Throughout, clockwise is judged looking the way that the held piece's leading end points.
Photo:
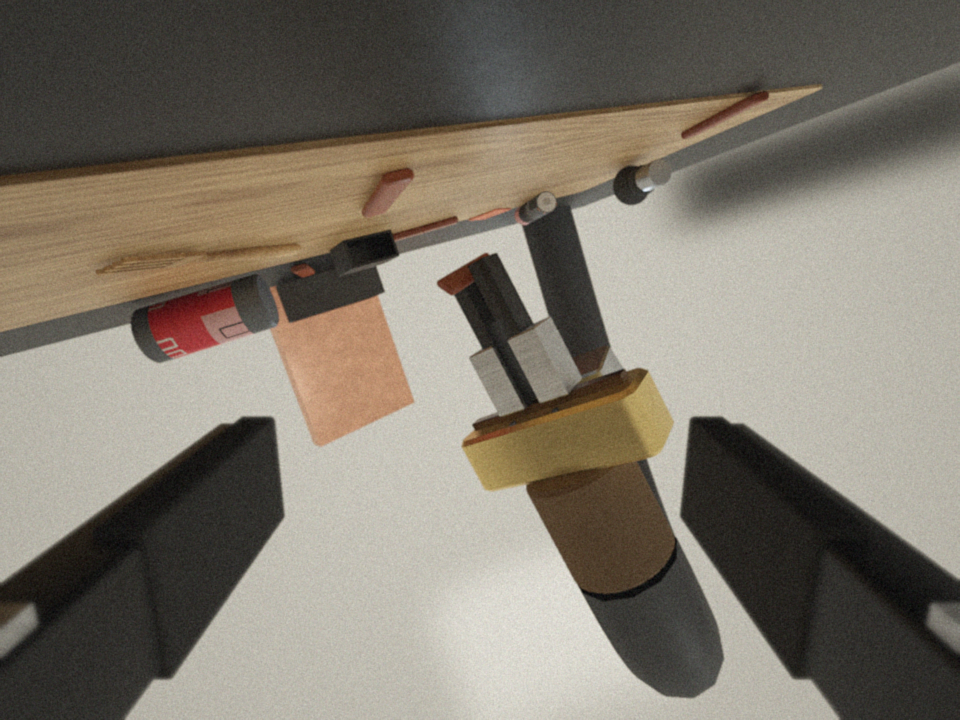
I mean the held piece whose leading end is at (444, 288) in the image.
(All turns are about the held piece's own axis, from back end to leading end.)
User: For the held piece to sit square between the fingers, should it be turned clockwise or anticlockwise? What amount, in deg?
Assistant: anticlockwise, 29 degrees
